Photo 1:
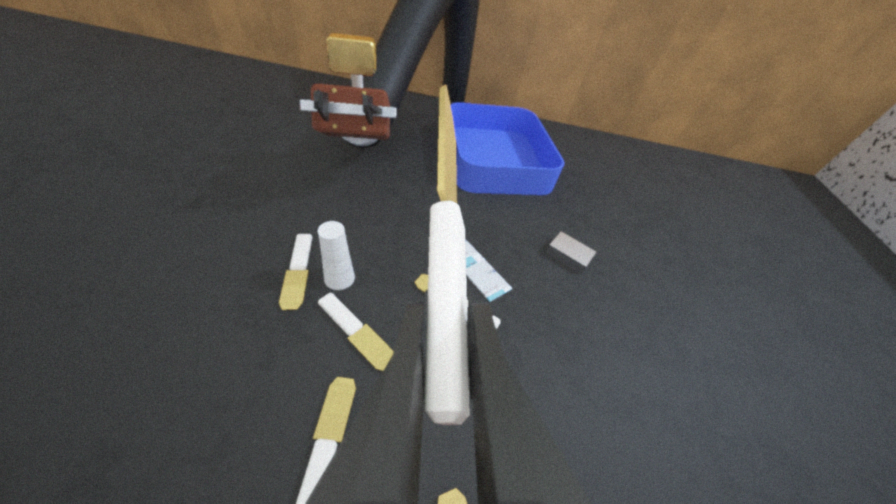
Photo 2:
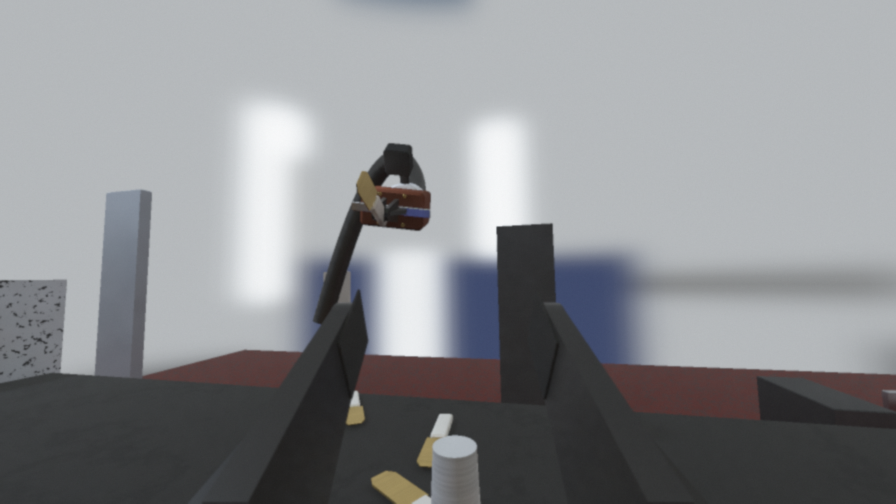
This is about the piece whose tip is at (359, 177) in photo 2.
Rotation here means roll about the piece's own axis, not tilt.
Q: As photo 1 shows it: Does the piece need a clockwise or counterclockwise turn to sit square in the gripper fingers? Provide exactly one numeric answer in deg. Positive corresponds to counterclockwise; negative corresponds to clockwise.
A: -10
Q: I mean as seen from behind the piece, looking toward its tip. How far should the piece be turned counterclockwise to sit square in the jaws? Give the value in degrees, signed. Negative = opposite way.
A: -10
